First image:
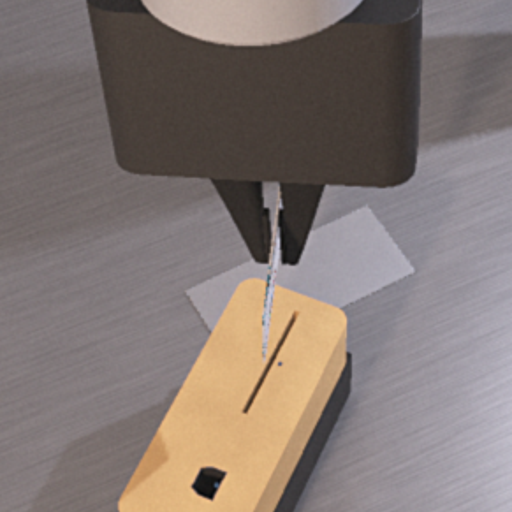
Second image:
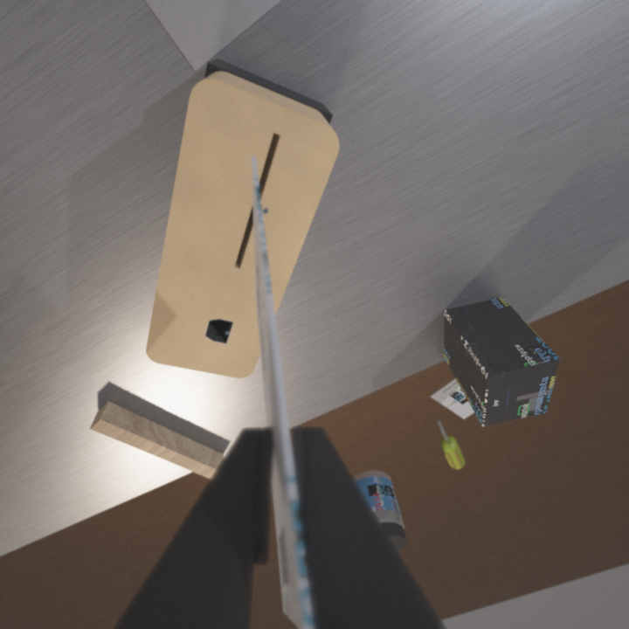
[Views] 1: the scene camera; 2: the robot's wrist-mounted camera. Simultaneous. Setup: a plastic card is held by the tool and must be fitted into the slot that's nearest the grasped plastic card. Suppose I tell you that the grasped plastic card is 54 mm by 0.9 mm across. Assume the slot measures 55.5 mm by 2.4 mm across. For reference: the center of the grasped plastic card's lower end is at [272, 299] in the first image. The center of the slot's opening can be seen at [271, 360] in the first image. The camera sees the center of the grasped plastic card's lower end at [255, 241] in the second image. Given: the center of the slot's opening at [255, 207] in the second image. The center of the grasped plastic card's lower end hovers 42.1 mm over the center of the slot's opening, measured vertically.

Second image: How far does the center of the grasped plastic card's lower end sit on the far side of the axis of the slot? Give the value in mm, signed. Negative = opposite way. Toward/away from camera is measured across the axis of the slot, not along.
-5.5

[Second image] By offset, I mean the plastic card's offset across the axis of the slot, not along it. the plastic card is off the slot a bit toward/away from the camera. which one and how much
toward, 5.5 mm

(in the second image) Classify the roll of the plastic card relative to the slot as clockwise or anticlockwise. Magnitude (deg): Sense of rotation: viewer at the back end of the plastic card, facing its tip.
Anticlockwise, 17.2 deg

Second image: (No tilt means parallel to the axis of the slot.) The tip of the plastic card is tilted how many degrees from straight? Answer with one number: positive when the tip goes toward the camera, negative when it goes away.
+18.2°

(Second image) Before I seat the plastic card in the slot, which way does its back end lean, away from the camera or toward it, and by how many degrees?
Away from the camera, by 18.2 degrees.
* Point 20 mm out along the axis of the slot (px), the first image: [269, 337]
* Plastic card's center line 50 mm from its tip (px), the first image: [272, 268]
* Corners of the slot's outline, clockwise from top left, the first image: [294, 310], [299, 312], [246, 413], [241, 411]
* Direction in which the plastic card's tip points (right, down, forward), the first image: [-0.07, 0.21, 0.98]
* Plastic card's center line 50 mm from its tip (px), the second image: [271, 405]
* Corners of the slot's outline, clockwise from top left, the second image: [273, 132], [280, 135], [240, 268], [234, 267]
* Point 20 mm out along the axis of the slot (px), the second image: [253, 228]
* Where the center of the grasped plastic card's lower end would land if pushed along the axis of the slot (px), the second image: [257, 193]
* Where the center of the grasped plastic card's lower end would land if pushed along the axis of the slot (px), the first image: [275, 350]
